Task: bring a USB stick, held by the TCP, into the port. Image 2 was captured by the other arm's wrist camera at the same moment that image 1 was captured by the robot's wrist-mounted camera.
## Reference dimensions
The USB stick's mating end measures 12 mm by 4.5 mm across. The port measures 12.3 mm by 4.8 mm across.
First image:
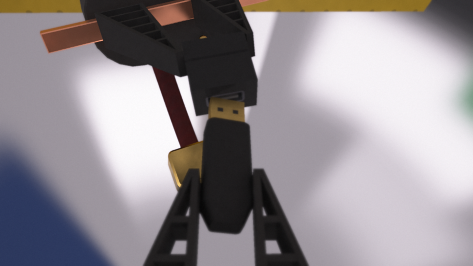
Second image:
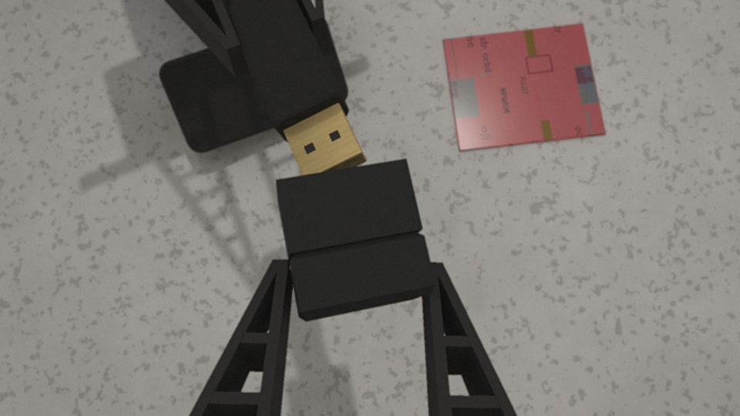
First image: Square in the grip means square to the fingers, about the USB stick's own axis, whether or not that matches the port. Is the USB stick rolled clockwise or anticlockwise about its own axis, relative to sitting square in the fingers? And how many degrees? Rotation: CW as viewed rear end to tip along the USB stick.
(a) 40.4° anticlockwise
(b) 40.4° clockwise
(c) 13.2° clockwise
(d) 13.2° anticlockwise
c
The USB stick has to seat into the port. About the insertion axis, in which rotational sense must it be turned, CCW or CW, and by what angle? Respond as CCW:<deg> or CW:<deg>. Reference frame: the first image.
CCW:17.0
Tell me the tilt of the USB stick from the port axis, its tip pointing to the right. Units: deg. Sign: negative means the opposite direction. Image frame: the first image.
9.2
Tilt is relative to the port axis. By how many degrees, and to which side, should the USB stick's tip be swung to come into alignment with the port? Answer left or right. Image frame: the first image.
9.2 degrees, left
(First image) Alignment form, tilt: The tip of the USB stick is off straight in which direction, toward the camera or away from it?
The tip is off straight by 11.9° away from the camera.
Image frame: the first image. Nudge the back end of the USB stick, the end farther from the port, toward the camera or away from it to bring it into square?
Away from it
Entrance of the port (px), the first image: (225, 98)
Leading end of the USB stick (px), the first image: (226, 103)
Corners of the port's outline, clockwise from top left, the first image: (207, 98), (242, 91), (242, 99), (209, 105)
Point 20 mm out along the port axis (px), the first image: (236, 147)
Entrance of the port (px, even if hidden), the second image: (338, 181)
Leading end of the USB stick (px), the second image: (336, 171)
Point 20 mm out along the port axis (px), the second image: (318, 84)
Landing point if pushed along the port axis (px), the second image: (338, 181)
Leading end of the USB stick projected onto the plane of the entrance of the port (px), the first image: (225, 98)
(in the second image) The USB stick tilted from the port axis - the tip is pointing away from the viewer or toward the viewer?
Toward
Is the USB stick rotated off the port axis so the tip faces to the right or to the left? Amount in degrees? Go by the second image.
Right, 11.6°
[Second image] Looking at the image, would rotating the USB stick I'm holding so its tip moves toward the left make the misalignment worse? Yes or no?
No
